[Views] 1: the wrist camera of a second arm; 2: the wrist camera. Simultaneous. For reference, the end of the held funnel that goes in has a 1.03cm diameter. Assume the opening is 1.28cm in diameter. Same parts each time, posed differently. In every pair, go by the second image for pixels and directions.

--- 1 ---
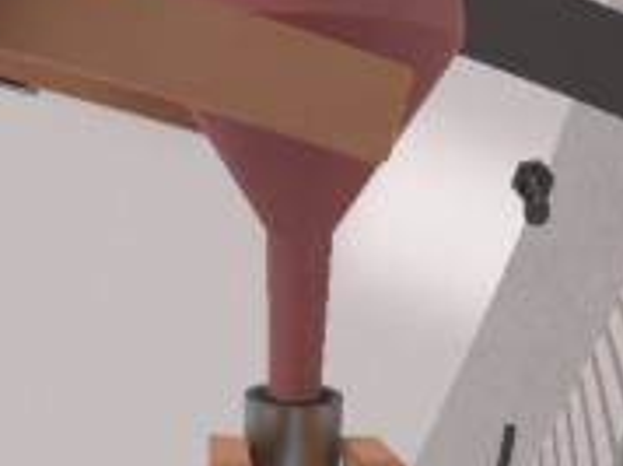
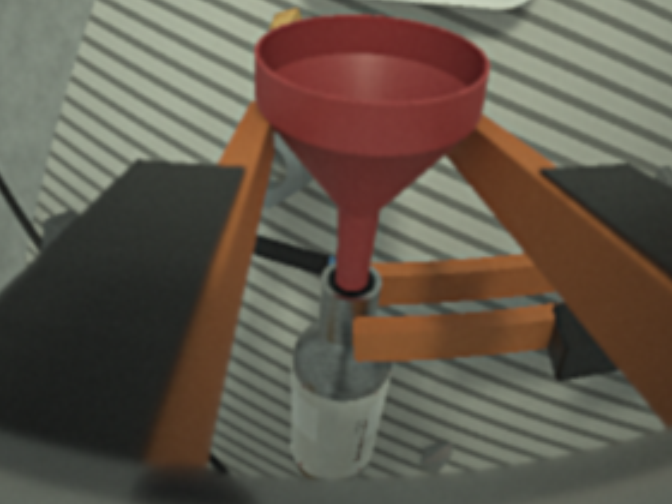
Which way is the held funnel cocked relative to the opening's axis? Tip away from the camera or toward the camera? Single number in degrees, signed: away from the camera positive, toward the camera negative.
0
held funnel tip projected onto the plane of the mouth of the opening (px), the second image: [351, 280]

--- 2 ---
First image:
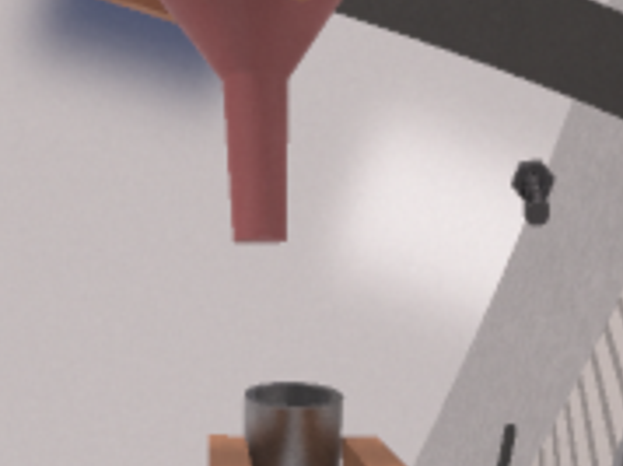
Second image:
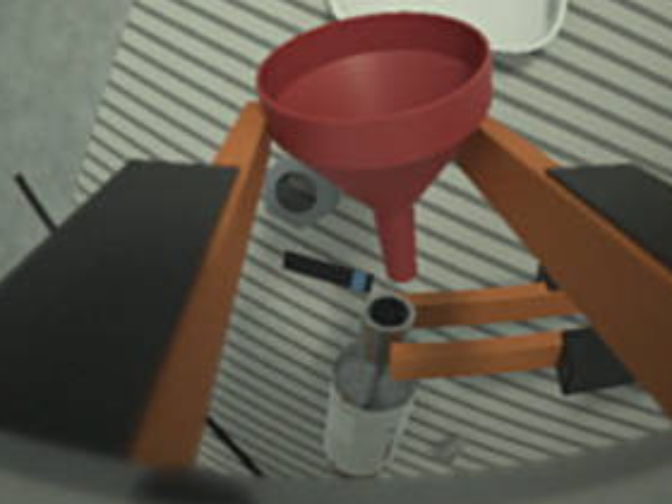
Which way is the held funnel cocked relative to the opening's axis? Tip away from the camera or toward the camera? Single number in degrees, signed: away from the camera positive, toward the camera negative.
4
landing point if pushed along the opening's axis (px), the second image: [390, 327]

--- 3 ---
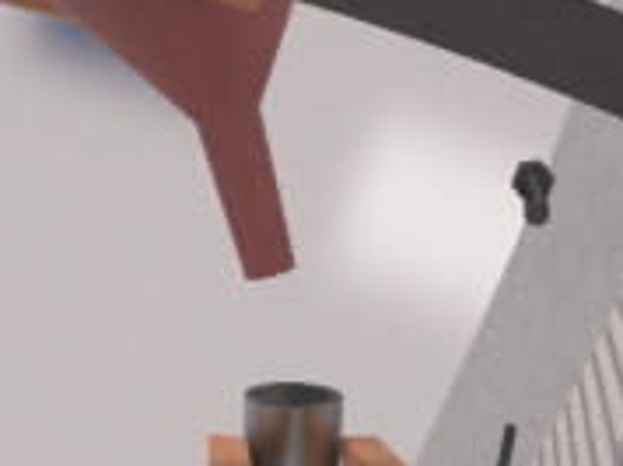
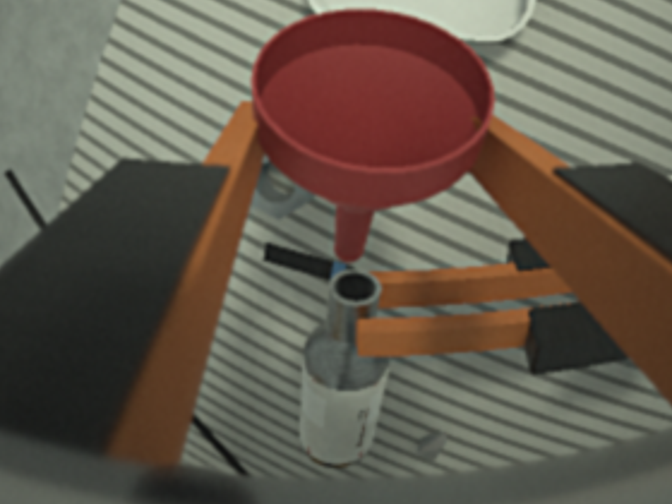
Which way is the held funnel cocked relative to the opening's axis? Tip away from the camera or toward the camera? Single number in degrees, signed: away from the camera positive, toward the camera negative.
16
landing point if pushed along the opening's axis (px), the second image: [344, 295]

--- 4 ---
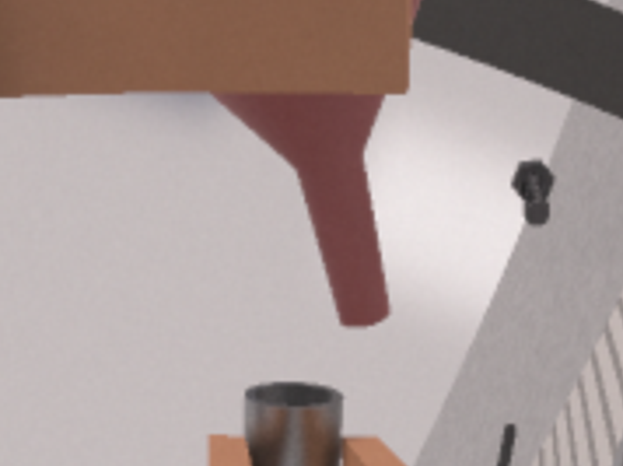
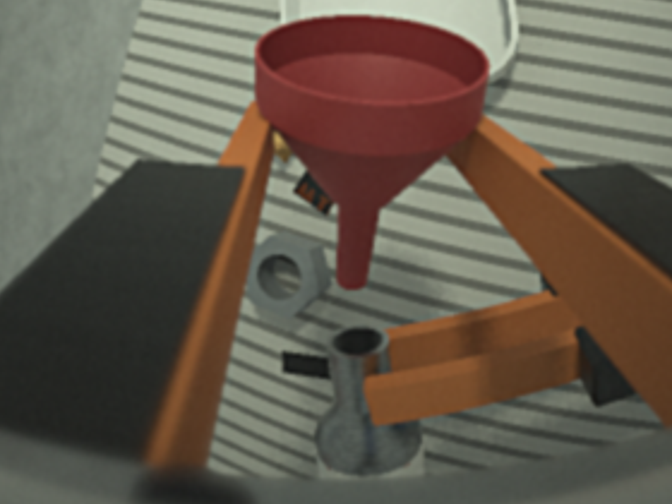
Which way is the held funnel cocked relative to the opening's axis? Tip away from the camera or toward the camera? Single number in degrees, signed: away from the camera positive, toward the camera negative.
18
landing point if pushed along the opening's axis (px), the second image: [356, 318]

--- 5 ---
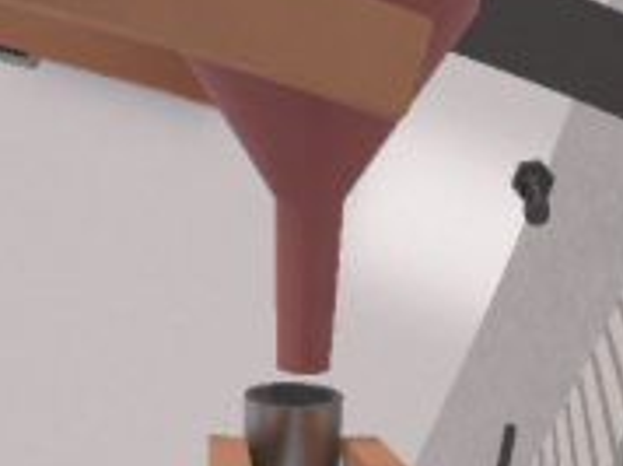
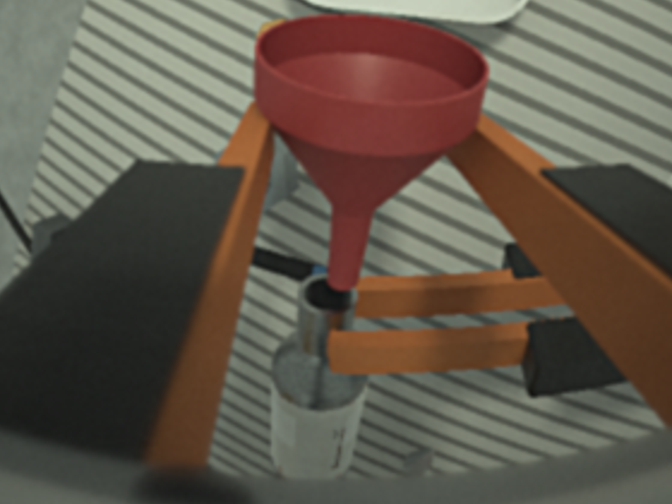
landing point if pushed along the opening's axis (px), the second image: [341, 293]
